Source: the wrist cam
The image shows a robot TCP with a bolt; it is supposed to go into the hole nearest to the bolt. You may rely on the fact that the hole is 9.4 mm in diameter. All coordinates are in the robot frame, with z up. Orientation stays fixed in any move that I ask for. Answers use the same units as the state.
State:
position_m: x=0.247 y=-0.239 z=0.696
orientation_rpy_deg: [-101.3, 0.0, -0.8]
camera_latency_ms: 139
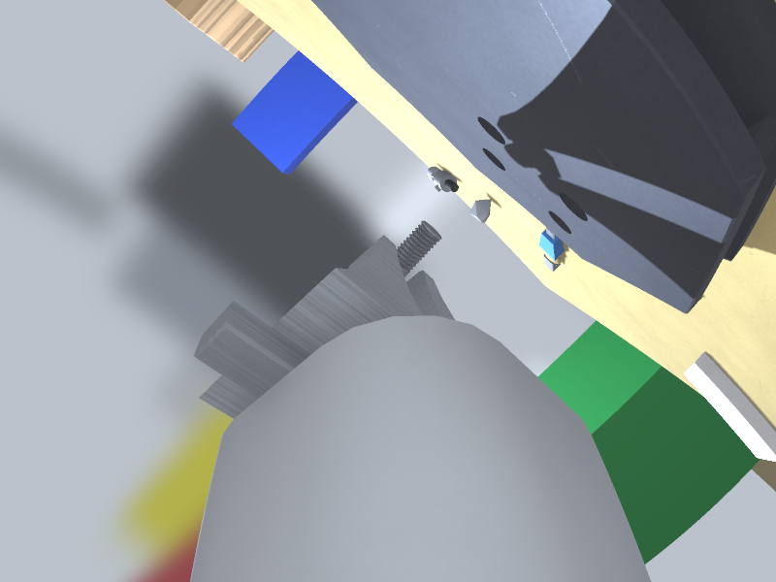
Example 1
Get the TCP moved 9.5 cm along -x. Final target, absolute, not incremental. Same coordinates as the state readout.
x=0.152 y=-0.239 z=0.696
